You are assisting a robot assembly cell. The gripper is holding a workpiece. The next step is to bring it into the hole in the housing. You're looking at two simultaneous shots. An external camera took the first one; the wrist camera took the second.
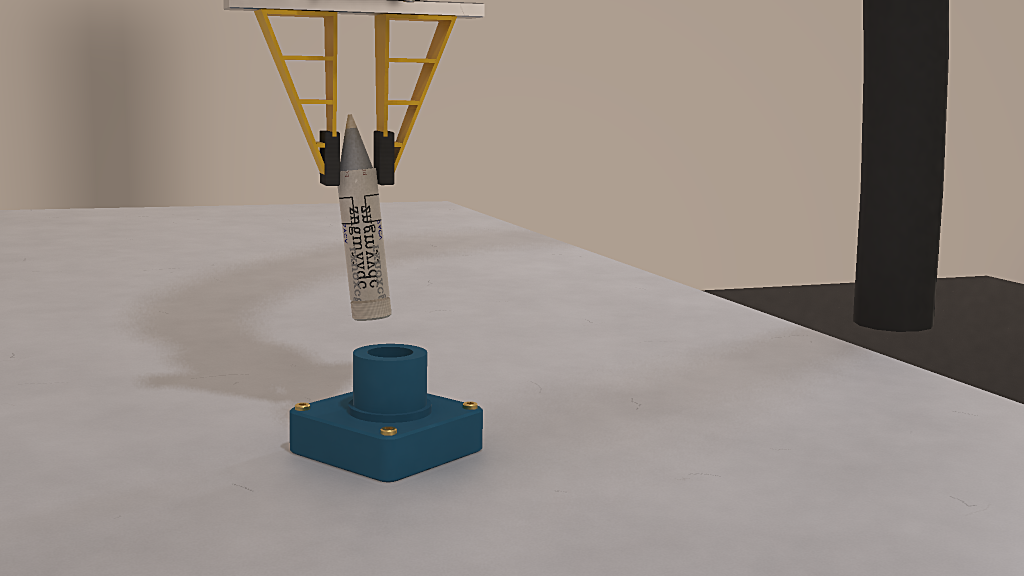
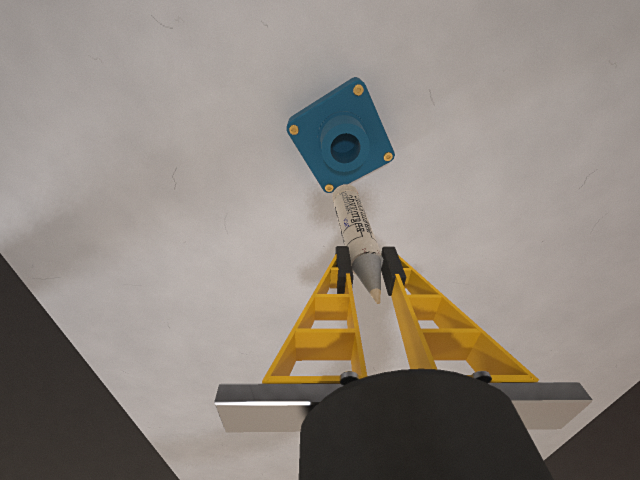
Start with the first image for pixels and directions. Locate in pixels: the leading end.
(372, 317)
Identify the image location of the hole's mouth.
(390, 352)
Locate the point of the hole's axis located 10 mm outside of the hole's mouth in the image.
(390, 328)
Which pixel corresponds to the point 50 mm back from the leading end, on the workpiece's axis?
(359, 202)
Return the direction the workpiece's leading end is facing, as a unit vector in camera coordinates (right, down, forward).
[0.09, 0.99, 0.12]
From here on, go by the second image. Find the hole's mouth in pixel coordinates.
(345, 148)
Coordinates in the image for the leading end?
(344, 194)
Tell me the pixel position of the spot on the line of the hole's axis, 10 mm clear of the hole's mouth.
(346, 154)
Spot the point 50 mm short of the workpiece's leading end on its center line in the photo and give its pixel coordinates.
(360, 245)
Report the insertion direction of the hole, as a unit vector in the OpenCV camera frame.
[-0.02, -0.58, 0.82]
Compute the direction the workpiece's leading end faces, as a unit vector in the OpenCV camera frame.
[-0.10, -0.65, 0.75]
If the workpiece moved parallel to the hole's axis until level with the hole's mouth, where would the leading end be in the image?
(343, 189)
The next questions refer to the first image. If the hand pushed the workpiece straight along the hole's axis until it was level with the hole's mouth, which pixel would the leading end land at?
(372, 337)
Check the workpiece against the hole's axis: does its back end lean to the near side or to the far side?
Far side
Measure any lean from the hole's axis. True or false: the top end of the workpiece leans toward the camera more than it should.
False
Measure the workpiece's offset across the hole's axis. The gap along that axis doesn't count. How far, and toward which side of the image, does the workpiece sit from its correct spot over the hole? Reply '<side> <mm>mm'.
left 7.6mm
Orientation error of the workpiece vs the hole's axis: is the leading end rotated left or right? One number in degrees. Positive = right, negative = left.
6
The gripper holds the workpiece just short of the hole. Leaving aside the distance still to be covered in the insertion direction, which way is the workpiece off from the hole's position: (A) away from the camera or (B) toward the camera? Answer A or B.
A
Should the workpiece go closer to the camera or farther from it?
Closer
